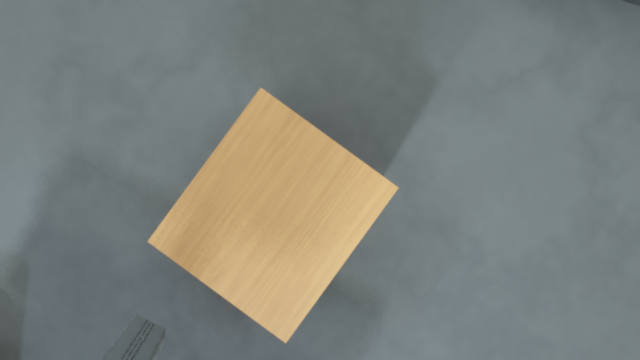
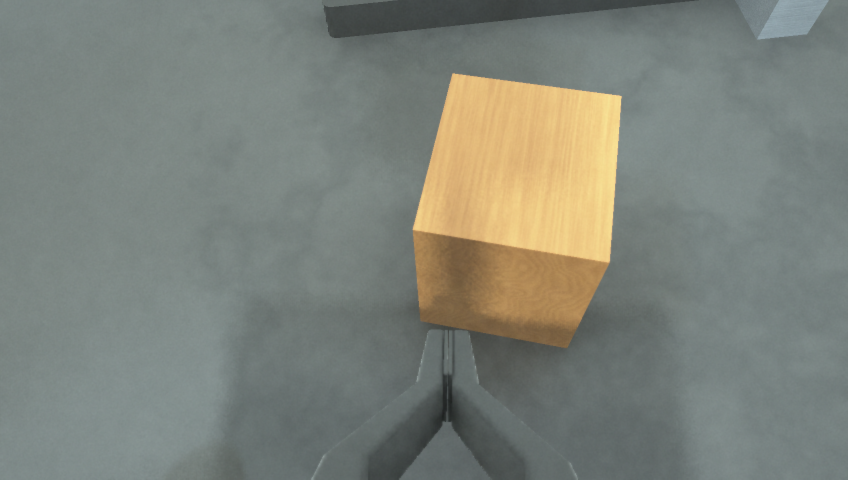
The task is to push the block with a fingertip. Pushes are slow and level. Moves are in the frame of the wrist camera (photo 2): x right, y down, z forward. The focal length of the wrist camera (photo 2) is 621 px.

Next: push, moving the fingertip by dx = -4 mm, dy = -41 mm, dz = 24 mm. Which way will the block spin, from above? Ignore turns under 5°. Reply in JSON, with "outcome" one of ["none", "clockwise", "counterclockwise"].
{"outcome": "clockwise"}
